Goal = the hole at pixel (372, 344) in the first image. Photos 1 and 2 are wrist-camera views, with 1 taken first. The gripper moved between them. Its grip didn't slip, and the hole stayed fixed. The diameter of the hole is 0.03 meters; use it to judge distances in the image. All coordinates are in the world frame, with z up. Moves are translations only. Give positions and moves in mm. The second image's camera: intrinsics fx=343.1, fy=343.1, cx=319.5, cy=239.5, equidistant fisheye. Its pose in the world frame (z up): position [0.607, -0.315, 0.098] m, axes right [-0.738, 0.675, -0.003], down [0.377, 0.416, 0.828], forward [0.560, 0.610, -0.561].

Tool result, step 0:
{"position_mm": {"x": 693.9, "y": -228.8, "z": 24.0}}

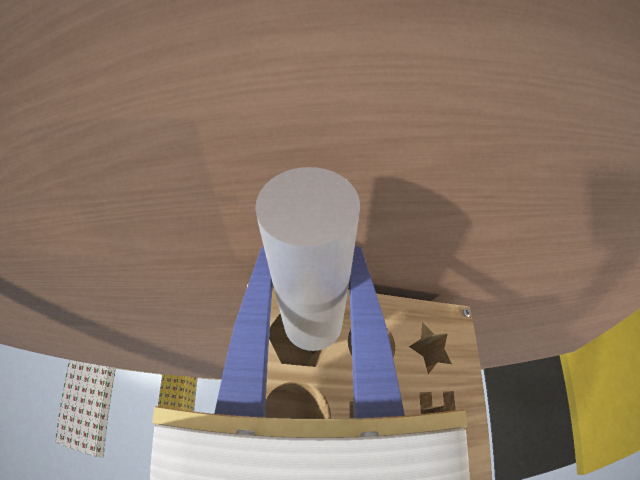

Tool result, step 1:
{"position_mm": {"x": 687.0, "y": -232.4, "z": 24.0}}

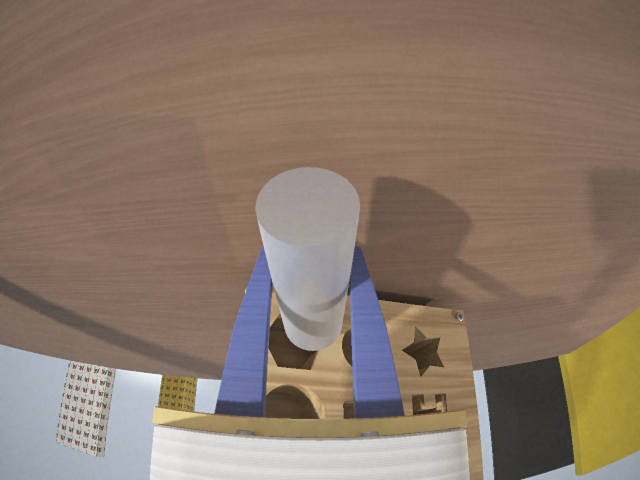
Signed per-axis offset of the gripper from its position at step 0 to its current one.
{"x": -6.9, "y": -3.6, "z": 0.0}

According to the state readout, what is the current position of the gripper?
{"x": 687.0, "y": -232.4, "z": 24.0}
